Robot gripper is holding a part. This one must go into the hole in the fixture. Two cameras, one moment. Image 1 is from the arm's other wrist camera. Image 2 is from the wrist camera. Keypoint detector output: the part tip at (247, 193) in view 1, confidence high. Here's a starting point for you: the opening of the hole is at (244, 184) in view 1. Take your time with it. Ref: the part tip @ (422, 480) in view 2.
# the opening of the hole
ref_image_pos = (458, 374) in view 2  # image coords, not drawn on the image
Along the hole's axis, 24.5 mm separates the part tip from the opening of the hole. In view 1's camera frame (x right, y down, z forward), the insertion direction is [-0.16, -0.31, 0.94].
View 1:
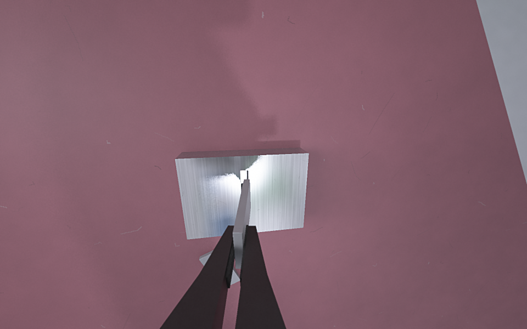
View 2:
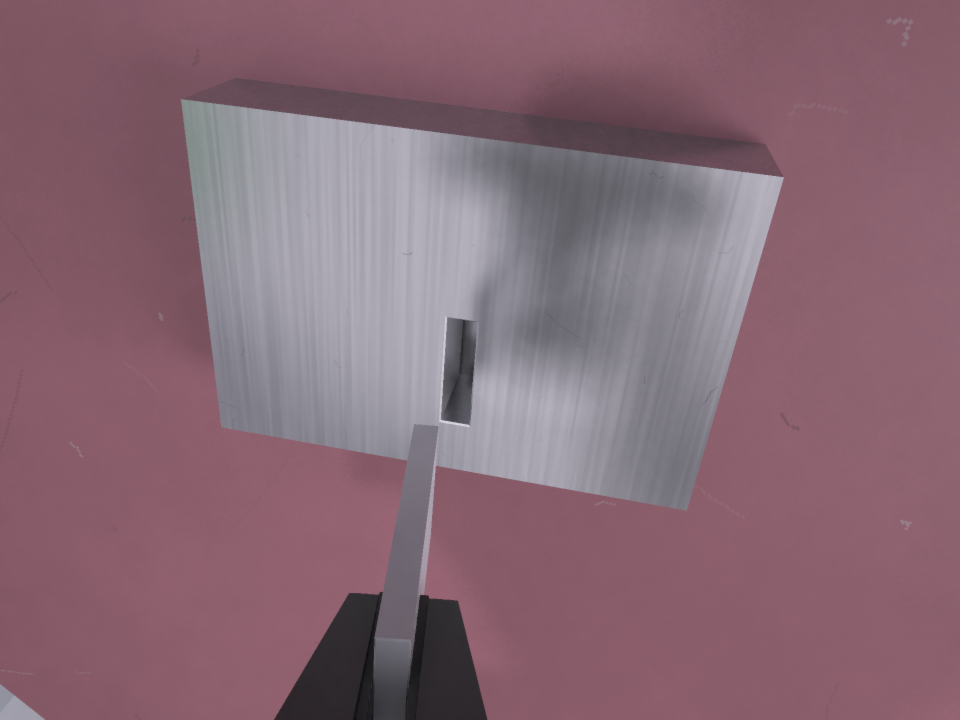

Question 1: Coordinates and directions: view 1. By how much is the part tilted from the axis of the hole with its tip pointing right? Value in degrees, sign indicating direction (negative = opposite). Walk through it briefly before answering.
Tip at (247, 193)
30 mm back along its center line: (242, 228)
If it were straight, that would be at (252, 222)
The difference has a component of 11.1 px left
At about 2.15 px/mm, that's 11.1 / 2.15 = 5.2 mm
Its back end leans asin(5.2 / 30) = 10° that way, so its tip points right
So: +10

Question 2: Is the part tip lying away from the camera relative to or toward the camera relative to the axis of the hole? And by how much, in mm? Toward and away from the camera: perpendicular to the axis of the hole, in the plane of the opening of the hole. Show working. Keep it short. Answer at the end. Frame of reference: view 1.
View 1: tip at (247, 193), hole at (244, 184)
View 2: tip at (422, 480), hole at (458, 374)
Let g be the gap along the axis, d the offset away from view 1's camera, and s the offset to the right in view 1
s ≈ 0.8 mm
In view 1 it looks 5.5 mm out along the axis: 0.41 g + 0.91 d - 0.01 s = 5.5
In view 2 it looks 17.7 mm out along the axis: 0.55 g - 0.77 d + 0.31 s = 17.7
Solving: g = 24.7 mm, d = -5.1 mm
So: toward, 5.1 mm

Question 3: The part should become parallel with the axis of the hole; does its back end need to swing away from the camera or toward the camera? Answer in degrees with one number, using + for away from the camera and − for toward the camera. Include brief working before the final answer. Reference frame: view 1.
Tip at (247, 193)
30 mm back along its center line: (242, 228)
If it were straight, that would be at (252, 222)
The difference has a component of 5.0 px away from the camera
At about 1.8 px/mm, that's 5.0 / 1.8 = 2.8 mm
Its back end leans asin(2.8 / 30) = 5° that way, so its tip points toward the camera
So: -5
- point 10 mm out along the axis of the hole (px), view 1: (245, 190)
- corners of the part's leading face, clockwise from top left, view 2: (414, 423), (438, 425), (430, 533), (408, 532)
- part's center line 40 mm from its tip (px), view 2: (393, 686)
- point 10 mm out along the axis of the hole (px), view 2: (446, 404)
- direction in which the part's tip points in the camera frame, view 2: [0.01, -0.42, 0.91]
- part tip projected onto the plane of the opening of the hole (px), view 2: (455, 396)
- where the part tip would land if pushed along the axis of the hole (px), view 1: (244, 178)
